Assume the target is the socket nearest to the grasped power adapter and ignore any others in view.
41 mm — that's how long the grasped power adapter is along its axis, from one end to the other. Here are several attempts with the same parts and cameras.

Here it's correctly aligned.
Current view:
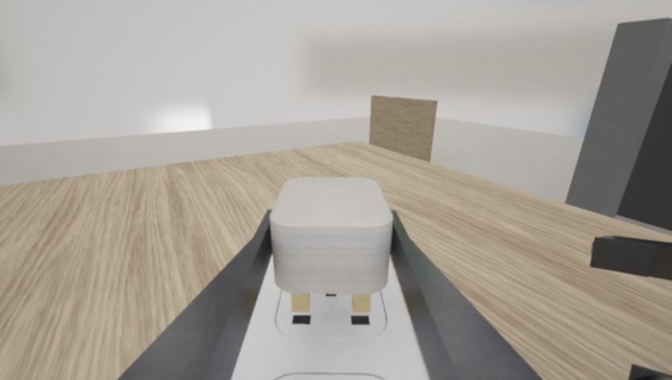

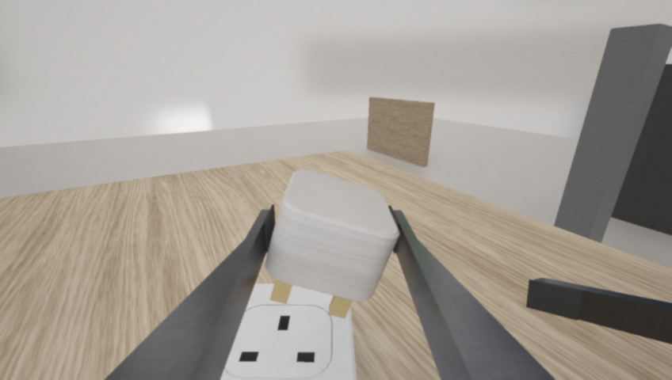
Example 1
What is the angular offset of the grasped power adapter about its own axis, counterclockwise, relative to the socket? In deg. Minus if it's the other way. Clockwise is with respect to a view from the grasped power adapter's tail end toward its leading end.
0

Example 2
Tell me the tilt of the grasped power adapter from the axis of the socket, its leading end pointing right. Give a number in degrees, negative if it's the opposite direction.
-17

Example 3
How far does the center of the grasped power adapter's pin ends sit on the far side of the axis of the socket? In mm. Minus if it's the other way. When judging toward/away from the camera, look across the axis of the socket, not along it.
0.3
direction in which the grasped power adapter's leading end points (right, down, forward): [-0.29, 0.90, 0.32]
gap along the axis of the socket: 22.3 mm

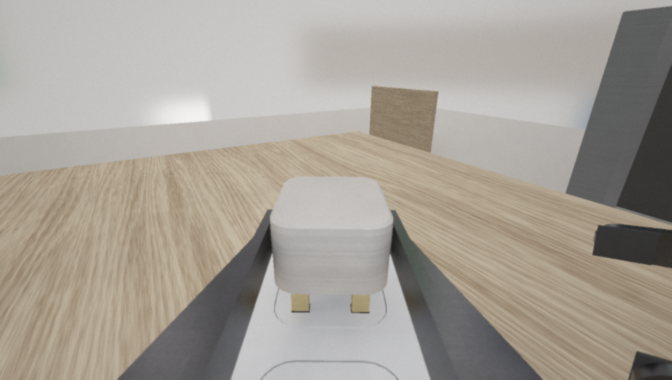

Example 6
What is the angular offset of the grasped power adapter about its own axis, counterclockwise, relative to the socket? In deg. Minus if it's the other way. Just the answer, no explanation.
0

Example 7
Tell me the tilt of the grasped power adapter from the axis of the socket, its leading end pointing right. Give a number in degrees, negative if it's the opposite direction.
0

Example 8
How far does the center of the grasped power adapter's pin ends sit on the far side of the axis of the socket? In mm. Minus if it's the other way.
-0.3
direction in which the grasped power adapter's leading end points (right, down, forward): [-0.01, 0.93, 0.36]
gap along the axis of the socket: 0.2 mm

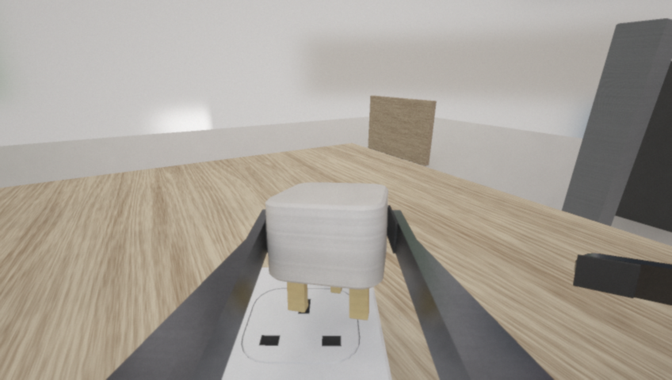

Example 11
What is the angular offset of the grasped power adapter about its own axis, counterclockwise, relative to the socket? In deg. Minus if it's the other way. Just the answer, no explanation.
-13

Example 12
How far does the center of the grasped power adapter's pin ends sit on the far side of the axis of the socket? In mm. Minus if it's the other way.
1.1
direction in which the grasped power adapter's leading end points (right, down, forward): [0.01, 0.99, 0.16]
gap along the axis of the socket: 8.8 mm

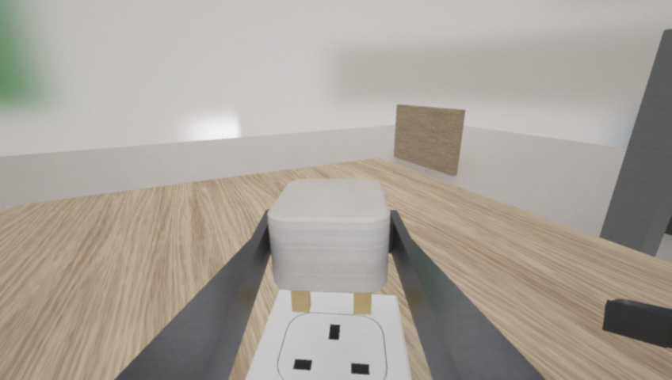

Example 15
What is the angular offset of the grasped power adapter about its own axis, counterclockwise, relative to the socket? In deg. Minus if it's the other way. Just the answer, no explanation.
1

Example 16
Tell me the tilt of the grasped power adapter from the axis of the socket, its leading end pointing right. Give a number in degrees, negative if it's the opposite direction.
1

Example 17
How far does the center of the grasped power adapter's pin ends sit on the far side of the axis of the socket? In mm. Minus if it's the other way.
2.6
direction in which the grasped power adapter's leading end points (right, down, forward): [0.02, 0.96, 0.29]
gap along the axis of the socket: 23.9 mm

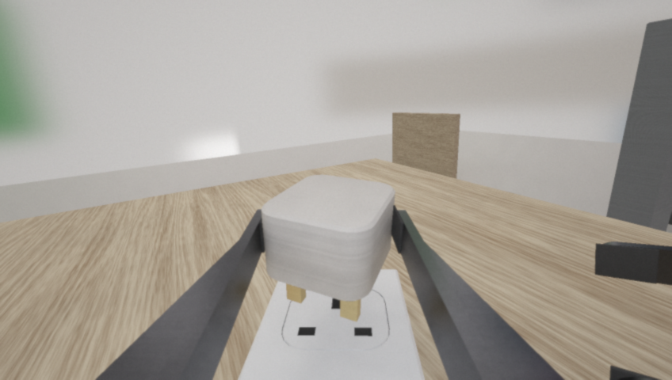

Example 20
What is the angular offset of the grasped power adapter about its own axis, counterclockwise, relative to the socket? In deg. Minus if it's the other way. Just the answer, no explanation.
-20

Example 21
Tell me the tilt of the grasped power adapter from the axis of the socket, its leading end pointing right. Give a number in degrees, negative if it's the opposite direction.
-4

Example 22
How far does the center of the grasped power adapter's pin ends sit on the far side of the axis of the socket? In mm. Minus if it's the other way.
-2.5
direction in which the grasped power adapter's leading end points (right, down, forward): [0.00, 0.94, 0.34]
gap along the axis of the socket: 13.0 mm

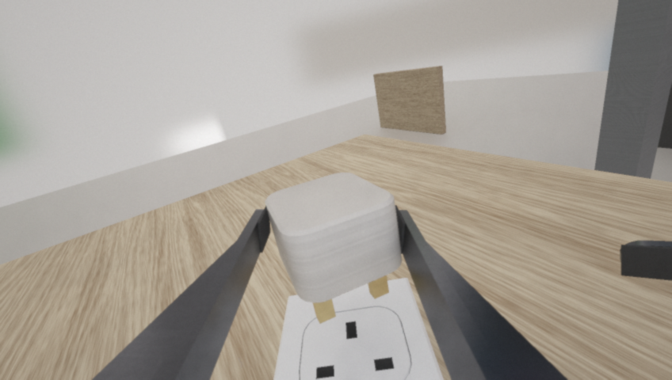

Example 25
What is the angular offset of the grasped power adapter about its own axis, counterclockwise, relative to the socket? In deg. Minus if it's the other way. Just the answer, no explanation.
22

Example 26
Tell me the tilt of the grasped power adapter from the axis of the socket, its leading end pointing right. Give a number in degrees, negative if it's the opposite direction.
-1

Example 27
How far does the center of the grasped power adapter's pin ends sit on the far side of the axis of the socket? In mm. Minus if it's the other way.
8.0
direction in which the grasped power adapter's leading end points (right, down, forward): [0.19, 0.92, 0.33]
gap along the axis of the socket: 20.7 mm

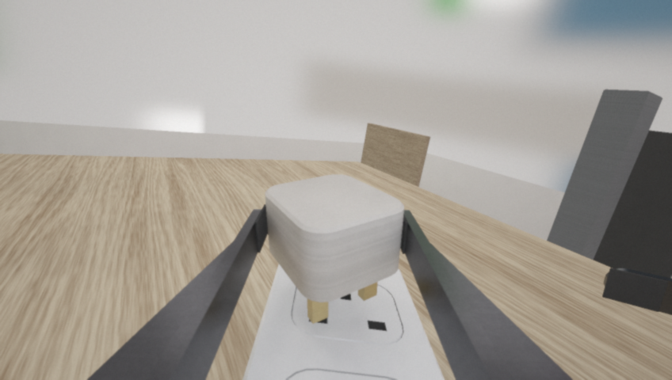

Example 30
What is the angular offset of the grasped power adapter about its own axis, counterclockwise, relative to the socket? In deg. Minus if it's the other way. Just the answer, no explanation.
31

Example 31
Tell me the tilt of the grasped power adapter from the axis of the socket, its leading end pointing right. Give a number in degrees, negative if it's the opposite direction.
7
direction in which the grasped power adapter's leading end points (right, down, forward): [0.00, 0.94, 0.34]
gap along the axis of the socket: 4.6 mm
